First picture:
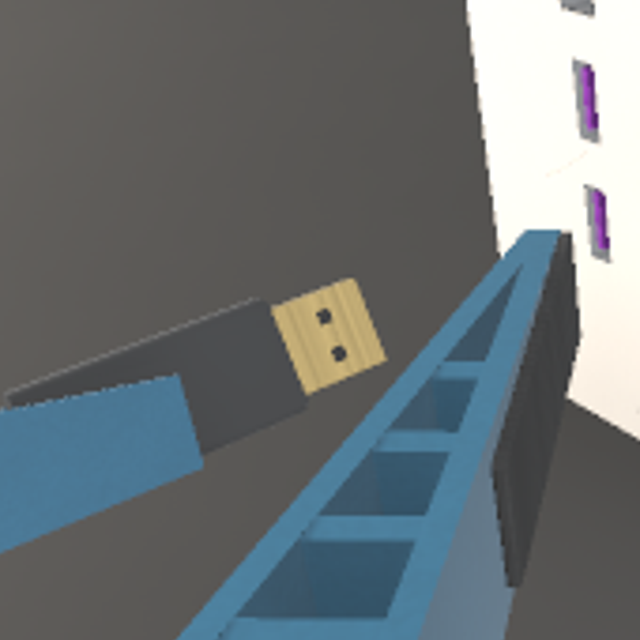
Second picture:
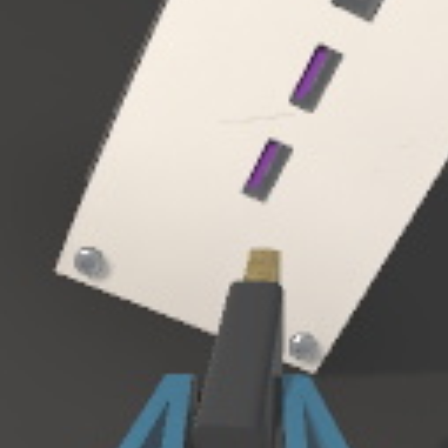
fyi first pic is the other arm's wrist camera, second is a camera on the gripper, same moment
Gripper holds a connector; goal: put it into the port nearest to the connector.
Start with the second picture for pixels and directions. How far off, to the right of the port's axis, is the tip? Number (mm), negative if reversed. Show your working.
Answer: Tip at (265, 283), port at (267, 170)
Gap along the axis ≈ 40.6 mm
Pushed straight in, it lands at (268, 170)
Its miss has a component of 1.0 px to the right
Scale that way ≈ 5.46 px/mm
Offset = 1.0 / 5.46 = 0.2 mm
Answer: 0.2
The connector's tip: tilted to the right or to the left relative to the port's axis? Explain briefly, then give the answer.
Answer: Tip at (265, 283)
30 mm back along its center line: (241, 408)
If it were straight, that would be at (262, 408)
The difference has a component of 21.3 px to the left
At about 8.11 px/mm, that's 21.3 / 8.11 = 2.6 mm
Its rear end leans asin(2.6 / 30) = 5° that way, so its tip points to the right
Answer: Right
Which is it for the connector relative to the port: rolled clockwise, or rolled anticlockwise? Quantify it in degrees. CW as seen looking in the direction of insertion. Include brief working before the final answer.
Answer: Across its tip, its midline runs from (250, 282) to (280, 284)
Matched to the port, that would run from (251, 277) to (279, 290)
So it's rolled about 25° anticlockwise
Answer: Anticlockwise, 25°
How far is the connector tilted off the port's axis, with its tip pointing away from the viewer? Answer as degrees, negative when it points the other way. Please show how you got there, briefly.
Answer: Tip at (265, 283)
30 mm back along its center line: (241, 408)
If it were straight, that would be at (262, 408)
The difference has a component of 0.6 px away from the viewer
At about 6.39 px/mm, that's 0.6 / 6.39 = 0.1 mm
Its rear end leans asin(0.1 / 30) = 0° that way
Answer: 0
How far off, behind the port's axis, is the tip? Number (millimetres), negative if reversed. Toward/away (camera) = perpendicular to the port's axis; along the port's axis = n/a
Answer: 0.0
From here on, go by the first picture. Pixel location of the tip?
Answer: (365, 319)
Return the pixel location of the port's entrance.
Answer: (597, 224)
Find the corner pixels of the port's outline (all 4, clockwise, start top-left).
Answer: (584, 182), (604, 191), (611, 265), (591, 255)
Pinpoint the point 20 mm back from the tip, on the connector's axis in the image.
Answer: (222, 378)
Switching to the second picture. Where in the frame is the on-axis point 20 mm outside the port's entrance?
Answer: (265, 220)
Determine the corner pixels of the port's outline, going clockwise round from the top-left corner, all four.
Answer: (269, 137), (294, 148), (265, 203), (240, 193)
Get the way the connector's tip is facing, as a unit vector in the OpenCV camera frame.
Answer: [0.13, -0.61, 0.78]
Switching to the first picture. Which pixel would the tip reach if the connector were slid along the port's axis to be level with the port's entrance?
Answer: (598, 224)
